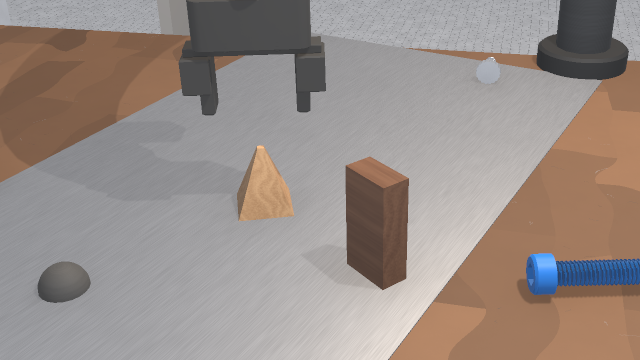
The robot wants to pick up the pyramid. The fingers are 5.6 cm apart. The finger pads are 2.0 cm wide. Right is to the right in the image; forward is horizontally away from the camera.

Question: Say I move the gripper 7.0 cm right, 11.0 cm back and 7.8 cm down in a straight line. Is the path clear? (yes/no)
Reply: no
